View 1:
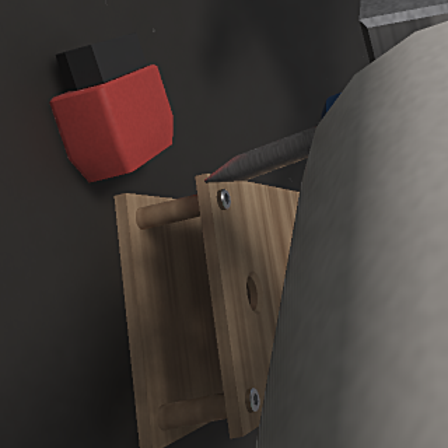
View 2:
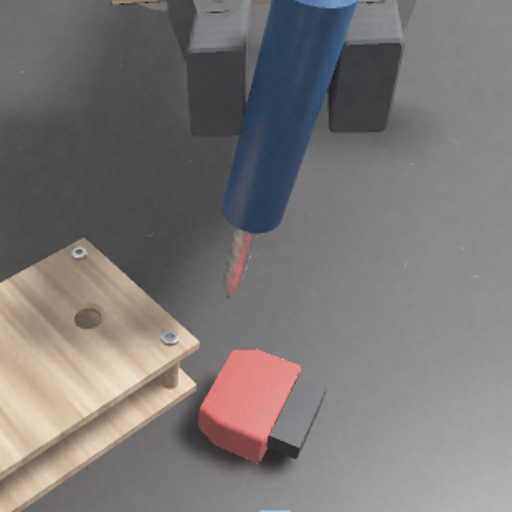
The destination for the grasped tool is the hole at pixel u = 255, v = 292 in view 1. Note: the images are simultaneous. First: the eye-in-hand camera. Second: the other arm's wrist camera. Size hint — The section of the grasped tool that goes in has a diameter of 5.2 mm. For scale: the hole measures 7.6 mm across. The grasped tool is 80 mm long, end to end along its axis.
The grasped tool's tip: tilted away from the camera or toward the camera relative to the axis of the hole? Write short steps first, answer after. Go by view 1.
Tip at (205, 181)
20 mm back along its center line: (296, 147)
If it were straight, that would be at (300, 158)
The difference has a component of 1.9 px toward the camera
At about 1.55 px/mm, that's 1.9 / 1.55 = 1.2 mm
Its rear end leans asin(1.2 / 20) = 3° that way, so its tip points away from the camera
Answer: away
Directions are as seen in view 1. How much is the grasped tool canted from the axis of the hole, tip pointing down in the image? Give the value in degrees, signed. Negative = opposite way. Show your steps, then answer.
Tip at (205, 181)
20 mm back along its center line: (296, 147)
If it were straight, that would be at (300, 158)
The difference has a component of 10.7 px up in the image
At about 5.18 px/mm, that's 10.7 / 5.18 = 2.1 mm
Its rear end leans asin(2.1 / 20) = 6° that way, so its tip points down in the image
Answer: 6
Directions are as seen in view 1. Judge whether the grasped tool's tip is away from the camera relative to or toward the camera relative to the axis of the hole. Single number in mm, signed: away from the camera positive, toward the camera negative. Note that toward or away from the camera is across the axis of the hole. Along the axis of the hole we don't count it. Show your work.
View 1: tip at (205, 181), hole at (255, 292)
View 2: tip at (226, 297), hole at (87, 315)
Let g be the gap along the axis, d the offset away from view 1's camera, and s the offset downward in view 1
s ≈ -24.9 mm
In view 1 it looks -6.2 mm out along the axis: 0.93 g + 0.37 d + 0.03 s = -6.2
In view 2 it looks 37.1 mm across the axis (right is positive): -0.83 d - 0.56 s = 37.1
Solving: g = 5.2 mm, d = -27.9 mm
Answer: -27.9
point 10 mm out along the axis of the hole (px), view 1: (296, 283)
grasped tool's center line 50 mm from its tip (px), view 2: (274, 134)
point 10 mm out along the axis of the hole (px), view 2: (83, 290)
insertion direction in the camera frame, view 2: [0.06, 0.60, 0.80]
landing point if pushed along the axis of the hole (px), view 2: (225, 310)
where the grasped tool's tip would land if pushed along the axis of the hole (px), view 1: (182, 186)
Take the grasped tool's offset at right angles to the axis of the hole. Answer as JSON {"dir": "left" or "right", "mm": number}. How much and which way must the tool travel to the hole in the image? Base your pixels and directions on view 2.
{"dir": "left", "mm": 37.4}
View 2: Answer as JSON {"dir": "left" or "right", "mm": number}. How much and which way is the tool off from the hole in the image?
{"dir": "right", "mm": 37.4}
